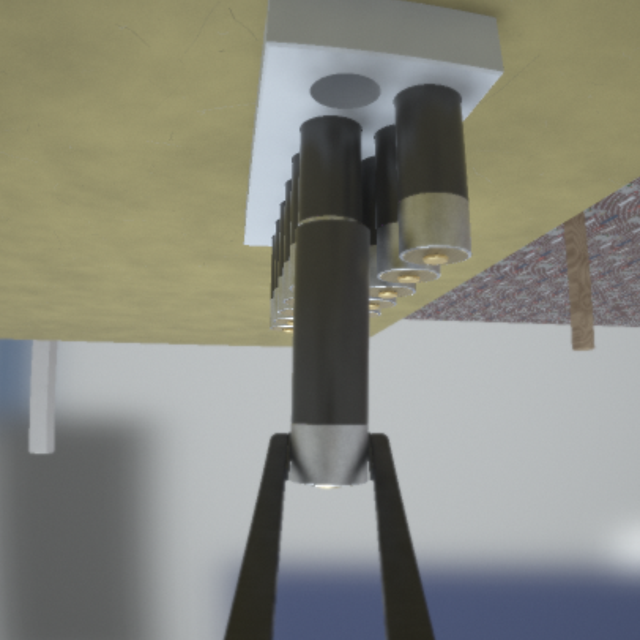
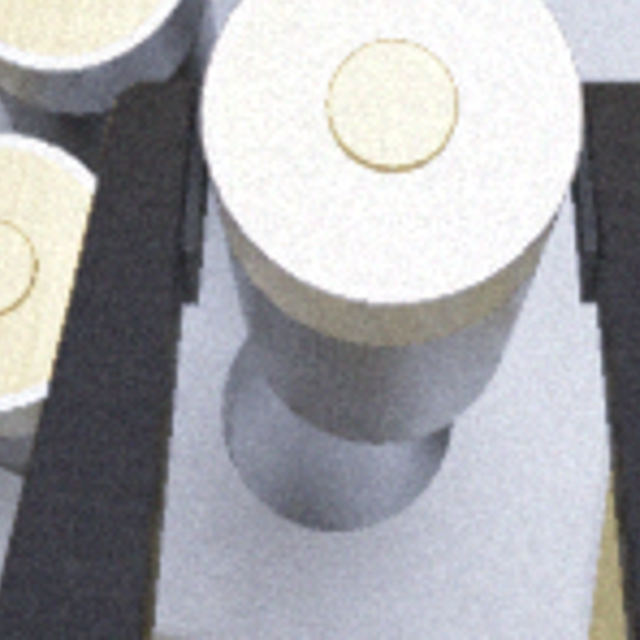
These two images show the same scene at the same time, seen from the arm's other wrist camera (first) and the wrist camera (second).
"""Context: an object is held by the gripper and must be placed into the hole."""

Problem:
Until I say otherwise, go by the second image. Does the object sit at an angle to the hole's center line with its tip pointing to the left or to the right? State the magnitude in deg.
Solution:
0°
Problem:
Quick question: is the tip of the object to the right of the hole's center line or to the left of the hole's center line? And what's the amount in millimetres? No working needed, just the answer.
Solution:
right, 3.7 mm
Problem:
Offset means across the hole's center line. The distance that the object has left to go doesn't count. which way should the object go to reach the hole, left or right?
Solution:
left
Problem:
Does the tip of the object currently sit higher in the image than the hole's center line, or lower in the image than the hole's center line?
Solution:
higher
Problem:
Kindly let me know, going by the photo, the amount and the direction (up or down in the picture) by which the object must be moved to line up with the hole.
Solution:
Down, 2.8 mm
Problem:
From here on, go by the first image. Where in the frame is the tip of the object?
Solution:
(332, 230)
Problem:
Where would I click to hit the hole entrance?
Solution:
(345, 92)
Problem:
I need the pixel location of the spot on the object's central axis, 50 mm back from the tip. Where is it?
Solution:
(330, 408)
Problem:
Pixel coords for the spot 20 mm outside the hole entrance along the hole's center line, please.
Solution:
(345, 150)
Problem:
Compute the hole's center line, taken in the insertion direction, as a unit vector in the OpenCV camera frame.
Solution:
[0.01, -0.99, 0.14]
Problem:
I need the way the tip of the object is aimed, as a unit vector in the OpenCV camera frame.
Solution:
[0.01, -0.99, 0.14]
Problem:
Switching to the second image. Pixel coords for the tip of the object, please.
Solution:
(378, 305)
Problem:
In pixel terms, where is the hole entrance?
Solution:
(337, 409)
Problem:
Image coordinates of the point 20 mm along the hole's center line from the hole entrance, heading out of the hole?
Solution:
(335, 381)
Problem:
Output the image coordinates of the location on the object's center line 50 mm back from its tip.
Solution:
(387, 180)
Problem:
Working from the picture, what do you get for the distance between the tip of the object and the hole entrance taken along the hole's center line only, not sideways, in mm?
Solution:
43.8 mm
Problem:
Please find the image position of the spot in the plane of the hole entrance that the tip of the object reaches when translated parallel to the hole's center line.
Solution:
(377, 378)
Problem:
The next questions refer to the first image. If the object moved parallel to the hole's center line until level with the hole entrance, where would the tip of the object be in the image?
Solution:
(333, 96)
